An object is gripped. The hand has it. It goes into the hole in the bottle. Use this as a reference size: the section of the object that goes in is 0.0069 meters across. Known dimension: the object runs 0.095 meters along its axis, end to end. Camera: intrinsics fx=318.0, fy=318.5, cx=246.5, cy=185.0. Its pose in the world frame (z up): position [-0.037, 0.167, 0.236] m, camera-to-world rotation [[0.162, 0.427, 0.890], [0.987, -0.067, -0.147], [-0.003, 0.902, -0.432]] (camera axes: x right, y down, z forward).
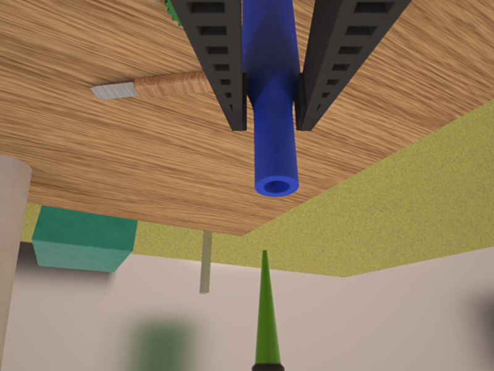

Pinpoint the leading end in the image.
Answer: (264, 250)
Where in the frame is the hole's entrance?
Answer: (276, 187)
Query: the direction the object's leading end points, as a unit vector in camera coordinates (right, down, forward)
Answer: [0.00, -0.88, 0.48]
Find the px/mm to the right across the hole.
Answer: 3.0
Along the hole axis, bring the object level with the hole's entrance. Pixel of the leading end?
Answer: (263, 190)
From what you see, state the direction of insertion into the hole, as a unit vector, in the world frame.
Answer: [0.05, -0.01, -1.00]
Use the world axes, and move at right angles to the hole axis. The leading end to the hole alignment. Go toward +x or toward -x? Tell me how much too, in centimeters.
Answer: 0.15 cm -x
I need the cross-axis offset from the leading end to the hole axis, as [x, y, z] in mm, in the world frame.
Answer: [-1.5, 4.8, -0.1]
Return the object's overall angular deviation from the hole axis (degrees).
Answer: 0
